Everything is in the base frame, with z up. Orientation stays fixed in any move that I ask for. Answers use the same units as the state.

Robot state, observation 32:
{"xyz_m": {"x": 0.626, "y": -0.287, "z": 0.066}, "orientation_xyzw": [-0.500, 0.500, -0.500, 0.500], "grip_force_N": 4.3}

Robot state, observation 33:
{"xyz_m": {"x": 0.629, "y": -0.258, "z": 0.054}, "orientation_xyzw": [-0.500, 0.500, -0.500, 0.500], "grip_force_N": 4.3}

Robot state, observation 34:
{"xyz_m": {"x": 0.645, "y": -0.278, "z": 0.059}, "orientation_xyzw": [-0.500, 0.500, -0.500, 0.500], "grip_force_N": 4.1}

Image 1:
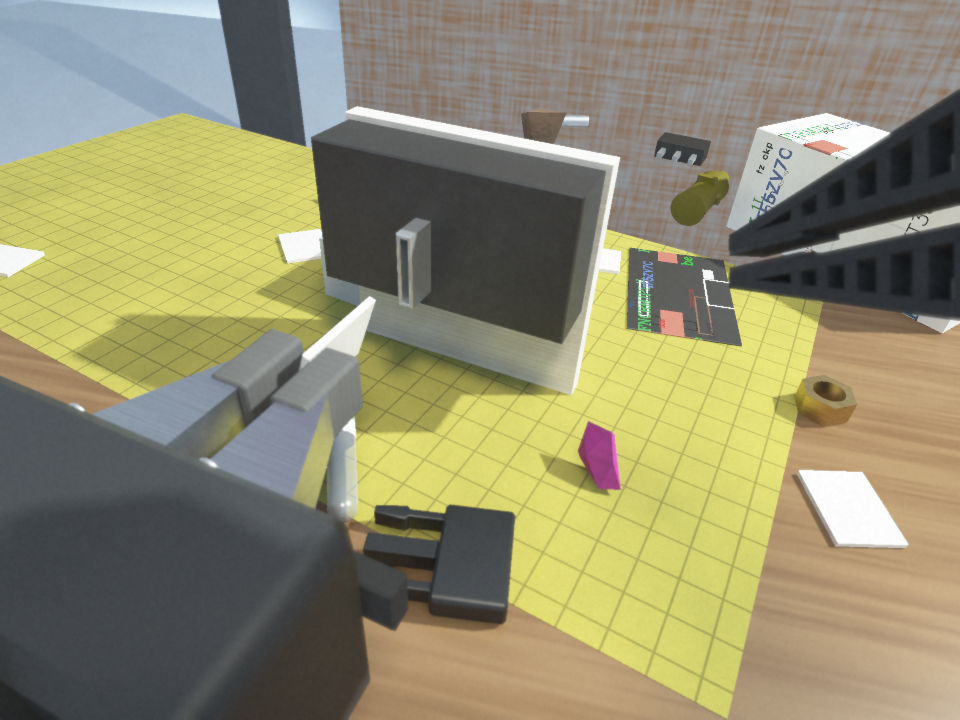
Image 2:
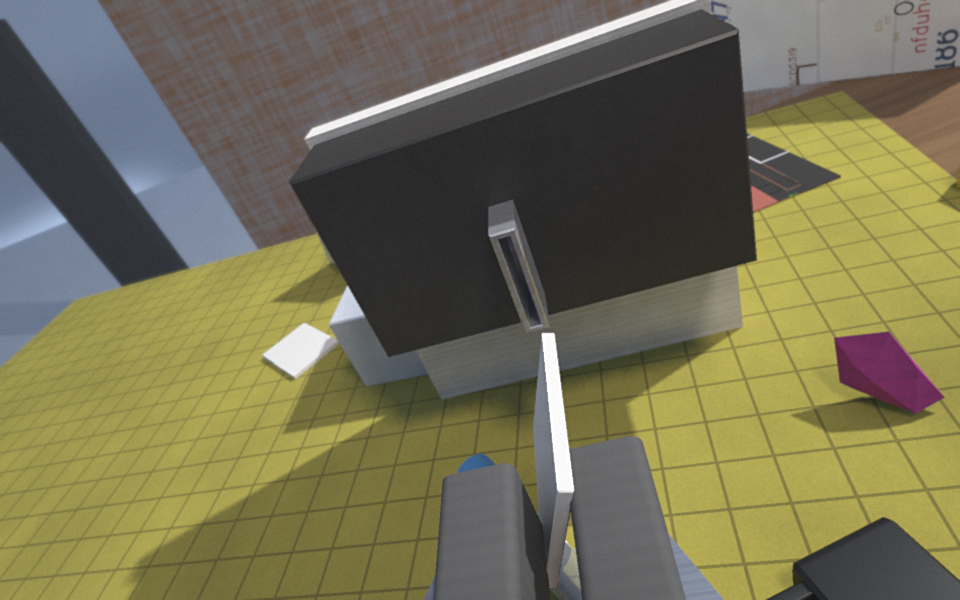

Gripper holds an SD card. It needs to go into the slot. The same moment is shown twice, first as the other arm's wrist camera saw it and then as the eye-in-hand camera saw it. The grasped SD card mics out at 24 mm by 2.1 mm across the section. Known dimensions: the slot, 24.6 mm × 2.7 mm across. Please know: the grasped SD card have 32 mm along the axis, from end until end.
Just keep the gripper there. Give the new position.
{"x": 0.645, "y": -0.278, "z": 0.059}

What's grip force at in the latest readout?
4.1 N
